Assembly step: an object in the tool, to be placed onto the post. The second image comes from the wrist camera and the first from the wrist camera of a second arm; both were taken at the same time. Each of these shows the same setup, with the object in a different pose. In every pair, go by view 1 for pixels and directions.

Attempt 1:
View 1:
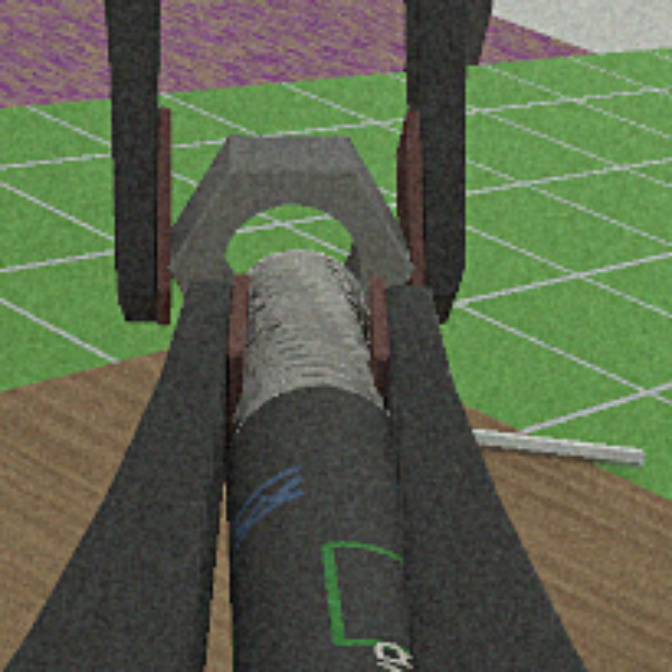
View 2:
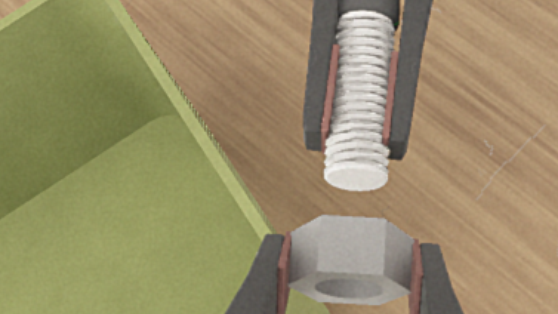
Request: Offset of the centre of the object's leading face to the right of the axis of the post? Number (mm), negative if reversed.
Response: 0.0
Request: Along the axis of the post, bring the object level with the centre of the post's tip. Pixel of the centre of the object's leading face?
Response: [297, 312]

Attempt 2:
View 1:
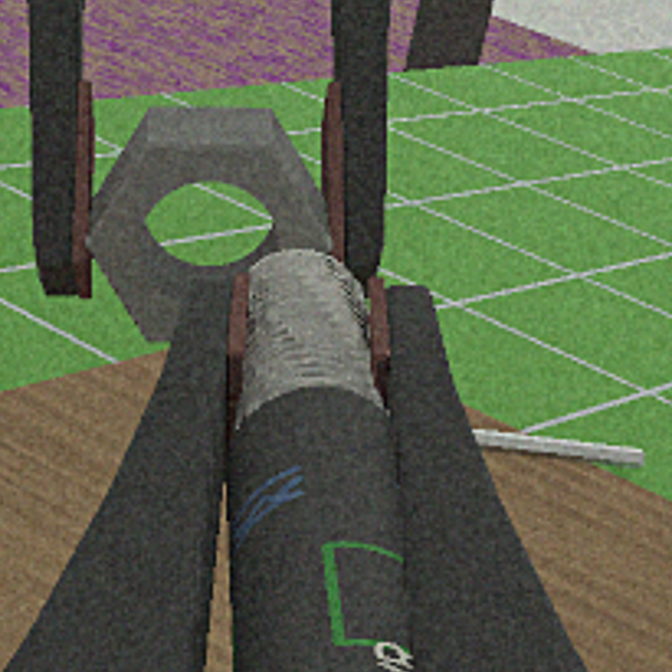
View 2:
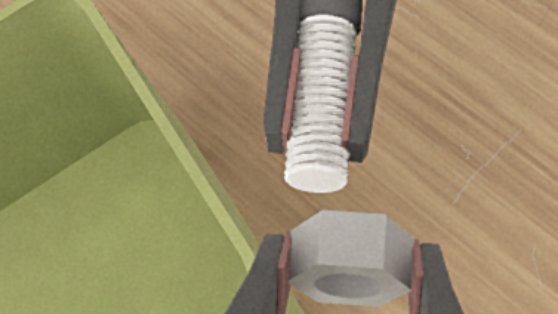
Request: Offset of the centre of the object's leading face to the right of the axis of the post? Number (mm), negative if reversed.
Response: -6.0
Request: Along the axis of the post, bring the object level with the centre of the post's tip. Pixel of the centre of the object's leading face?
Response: [210, 286]

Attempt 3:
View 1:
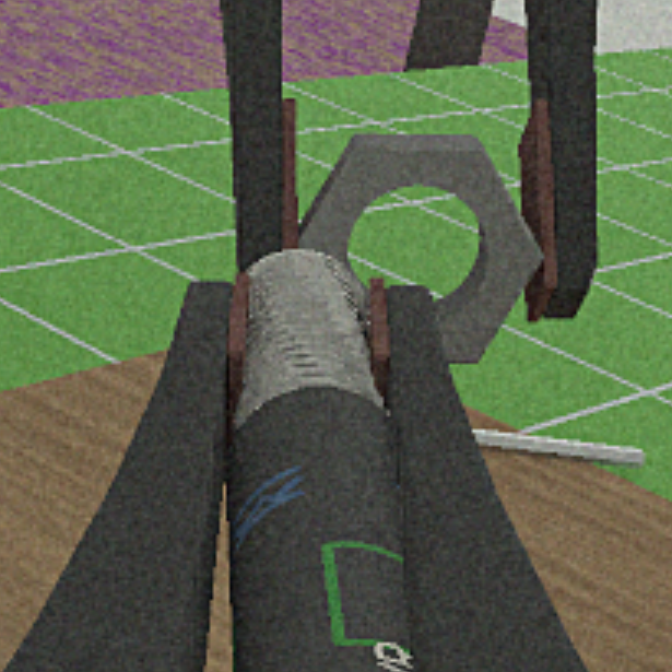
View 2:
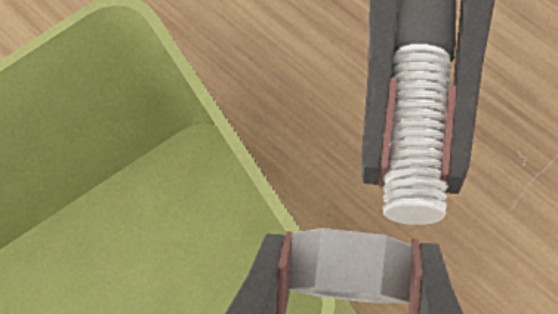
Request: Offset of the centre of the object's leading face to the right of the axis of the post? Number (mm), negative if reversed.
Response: 9.3
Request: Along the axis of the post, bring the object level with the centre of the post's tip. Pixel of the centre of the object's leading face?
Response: [424, 279]

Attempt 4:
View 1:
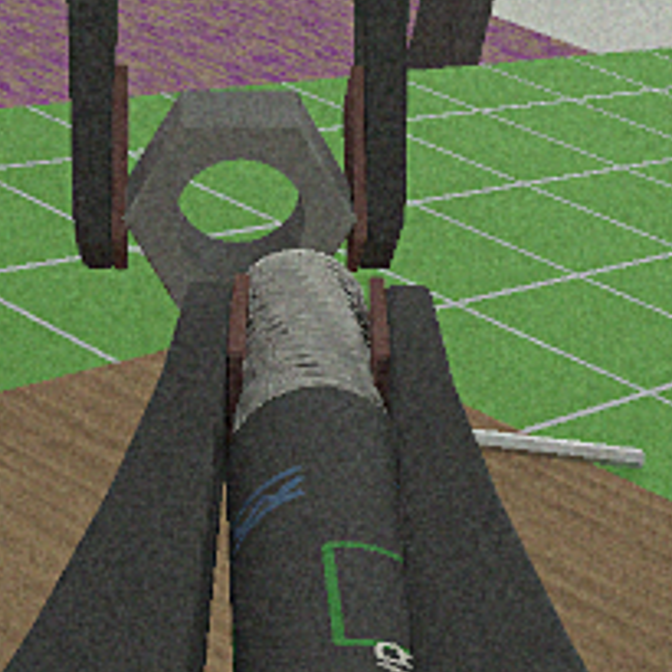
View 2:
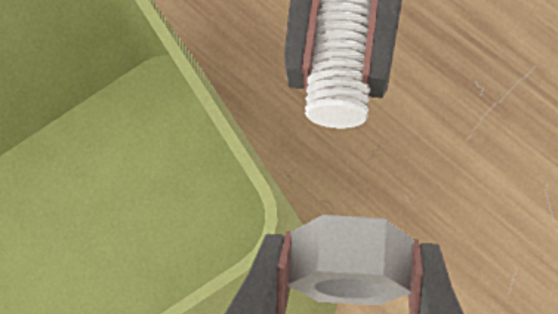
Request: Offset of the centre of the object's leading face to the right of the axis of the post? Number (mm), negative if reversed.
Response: -3.5
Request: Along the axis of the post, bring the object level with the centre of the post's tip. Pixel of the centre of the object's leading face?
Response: [246, 304]
